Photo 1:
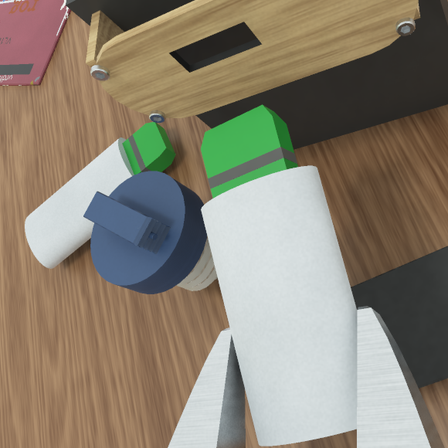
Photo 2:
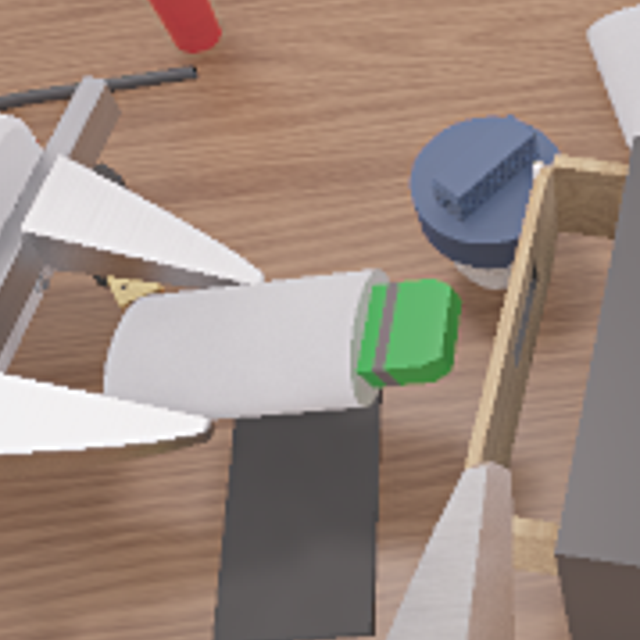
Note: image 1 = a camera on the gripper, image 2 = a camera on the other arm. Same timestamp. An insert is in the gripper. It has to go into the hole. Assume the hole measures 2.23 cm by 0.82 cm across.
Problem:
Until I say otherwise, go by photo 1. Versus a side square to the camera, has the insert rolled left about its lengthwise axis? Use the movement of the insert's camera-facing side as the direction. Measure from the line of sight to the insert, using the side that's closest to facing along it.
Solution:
Yes
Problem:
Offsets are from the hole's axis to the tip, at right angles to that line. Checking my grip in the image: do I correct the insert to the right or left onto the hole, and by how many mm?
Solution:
Left, 6.4 mm
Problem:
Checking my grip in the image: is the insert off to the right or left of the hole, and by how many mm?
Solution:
Right, 6.4 mm
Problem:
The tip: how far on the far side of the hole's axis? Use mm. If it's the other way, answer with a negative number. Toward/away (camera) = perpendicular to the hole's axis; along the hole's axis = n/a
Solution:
9.0
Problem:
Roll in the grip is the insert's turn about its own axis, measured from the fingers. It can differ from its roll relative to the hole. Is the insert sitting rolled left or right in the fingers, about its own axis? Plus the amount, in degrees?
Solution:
Right, 1 degree
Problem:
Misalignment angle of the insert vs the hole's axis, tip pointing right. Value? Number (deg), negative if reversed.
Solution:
-15
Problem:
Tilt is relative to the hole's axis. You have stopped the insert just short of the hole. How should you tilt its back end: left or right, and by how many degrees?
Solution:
Left, 15°
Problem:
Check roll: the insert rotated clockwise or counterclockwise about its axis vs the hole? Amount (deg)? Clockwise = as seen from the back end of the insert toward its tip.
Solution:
Counterclockwise, 1 degree
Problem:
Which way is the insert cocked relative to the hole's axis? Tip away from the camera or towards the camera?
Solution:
Towards
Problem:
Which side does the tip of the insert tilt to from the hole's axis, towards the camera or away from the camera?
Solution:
Towards
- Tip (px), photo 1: (239, 121)
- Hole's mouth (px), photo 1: (215, 48)
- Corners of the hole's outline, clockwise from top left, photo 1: (168, 53), (244, 21), (262, 44), (189, 72)
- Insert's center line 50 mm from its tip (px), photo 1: (288, 309)
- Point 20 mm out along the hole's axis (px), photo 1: (213, 116)
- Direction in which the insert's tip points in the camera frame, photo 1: [-0.26, -0.96, 0.13]
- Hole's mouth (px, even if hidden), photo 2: (514, 312)
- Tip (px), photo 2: (451, 328)
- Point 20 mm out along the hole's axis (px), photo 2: (419, 299)
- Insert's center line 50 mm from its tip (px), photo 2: (248, 348)
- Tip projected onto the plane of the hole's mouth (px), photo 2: (519, 337)
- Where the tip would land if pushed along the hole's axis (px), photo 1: (240, 74)
